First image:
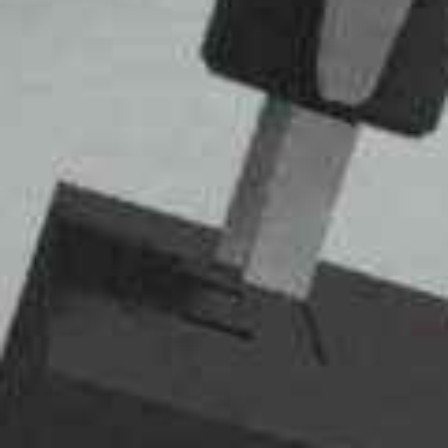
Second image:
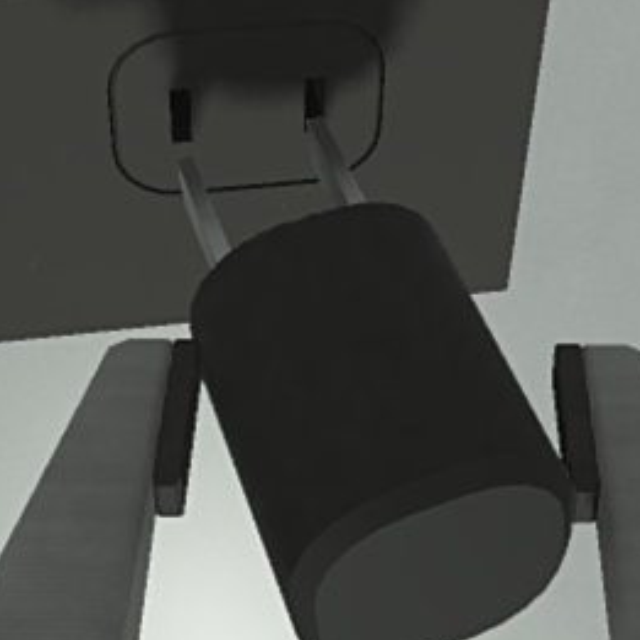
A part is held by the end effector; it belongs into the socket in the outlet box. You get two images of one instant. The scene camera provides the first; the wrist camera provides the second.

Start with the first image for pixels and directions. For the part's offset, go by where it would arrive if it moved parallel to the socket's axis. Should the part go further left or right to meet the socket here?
left
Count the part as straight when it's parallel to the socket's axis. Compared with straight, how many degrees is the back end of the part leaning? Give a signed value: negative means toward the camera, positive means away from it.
+10°
